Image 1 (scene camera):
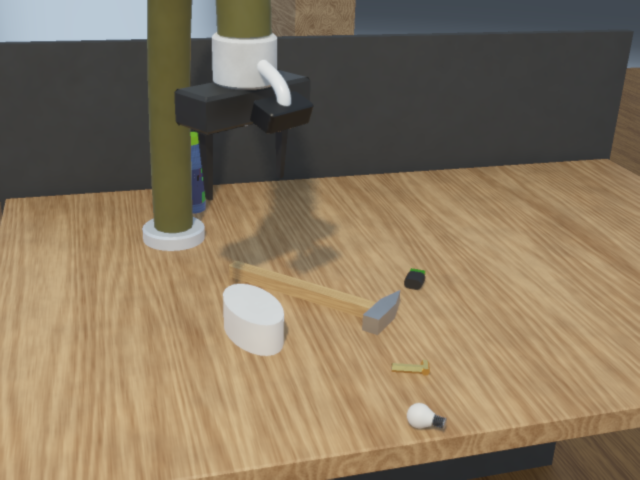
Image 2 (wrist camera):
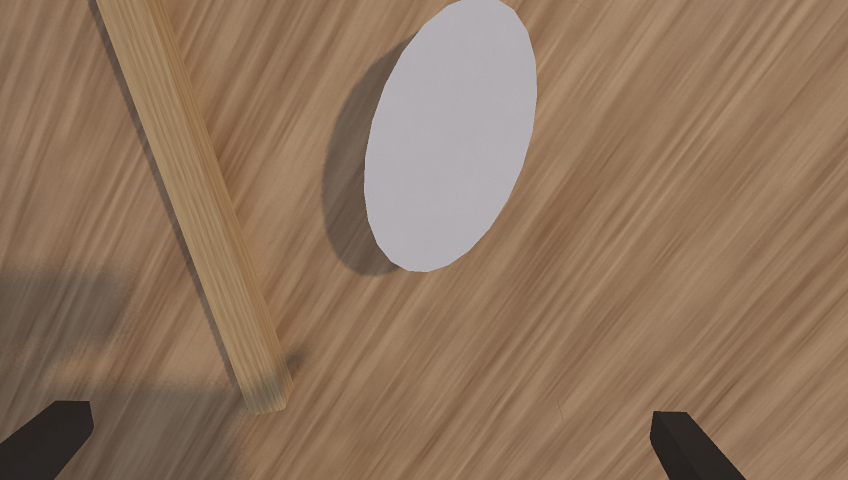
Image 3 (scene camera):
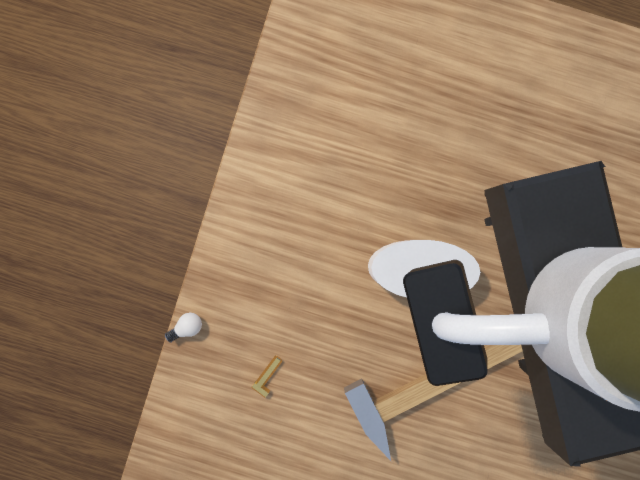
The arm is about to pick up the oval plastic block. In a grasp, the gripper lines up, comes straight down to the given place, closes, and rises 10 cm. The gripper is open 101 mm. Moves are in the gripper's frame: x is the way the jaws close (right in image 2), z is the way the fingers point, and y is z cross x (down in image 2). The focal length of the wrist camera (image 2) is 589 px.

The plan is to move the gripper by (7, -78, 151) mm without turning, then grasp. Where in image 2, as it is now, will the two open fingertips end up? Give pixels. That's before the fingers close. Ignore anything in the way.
(293, 6) and (557, 10)

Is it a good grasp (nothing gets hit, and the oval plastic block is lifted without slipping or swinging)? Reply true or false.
false
